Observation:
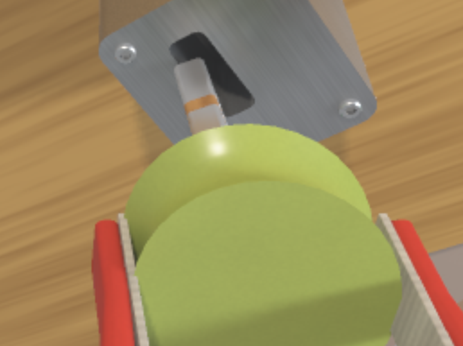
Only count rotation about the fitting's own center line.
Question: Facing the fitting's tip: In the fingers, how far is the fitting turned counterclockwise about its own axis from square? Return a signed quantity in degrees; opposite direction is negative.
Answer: -24

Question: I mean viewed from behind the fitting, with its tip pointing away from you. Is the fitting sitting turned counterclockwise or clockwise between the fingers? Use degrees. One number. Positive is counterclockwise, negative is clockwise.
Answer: +24

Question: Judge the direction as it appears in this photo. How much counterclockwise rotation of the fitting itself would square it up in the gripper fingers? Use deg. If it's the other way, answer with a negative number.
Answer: -24
